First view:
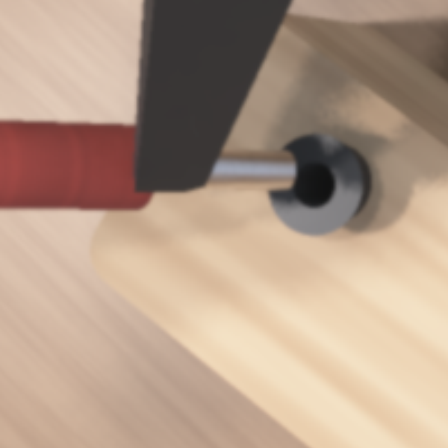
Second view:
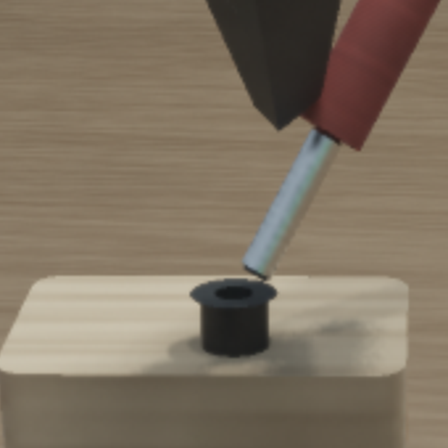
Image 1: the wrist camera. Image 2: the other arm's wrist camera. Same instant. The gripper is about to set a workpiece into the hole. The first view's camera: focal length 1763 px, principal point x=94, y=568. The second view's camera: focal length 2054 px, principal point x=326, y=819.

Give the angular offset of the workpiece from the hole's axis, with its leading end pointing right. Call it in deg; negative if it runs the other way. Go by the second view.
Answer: -31
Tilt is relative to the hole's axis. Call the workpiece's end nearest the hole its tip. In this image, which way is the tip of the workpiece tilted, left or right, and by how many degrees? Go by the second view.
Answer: Left, 31 degrees
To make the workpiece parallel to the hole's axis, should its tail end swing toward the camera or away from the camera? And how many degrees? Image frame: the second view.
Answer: toward, 17 deg
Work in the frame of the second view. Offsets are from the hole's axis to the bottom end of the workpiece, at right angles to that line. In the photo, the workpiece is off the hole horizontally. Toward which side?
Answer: The right side
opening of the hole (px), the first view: x=314, y=185
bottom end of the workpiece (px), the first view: x=289, y=170
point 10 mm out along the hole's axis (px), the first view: x=279, y=188
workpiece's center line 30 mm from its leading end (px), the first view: x=27, y=165
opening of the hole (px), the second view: x=233, y=293
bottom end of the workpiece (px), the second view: x=253, y=275
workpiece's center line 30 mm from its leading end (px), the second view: x=380, y=35
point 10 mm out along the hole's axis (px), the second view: x=230, y=208
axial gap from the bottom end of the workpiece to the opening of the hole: 2.2 mm
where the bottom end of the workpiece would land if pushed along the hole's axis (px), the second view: x=254, y=293
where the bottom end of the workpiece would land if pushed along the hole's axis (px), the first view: x=297, y=170
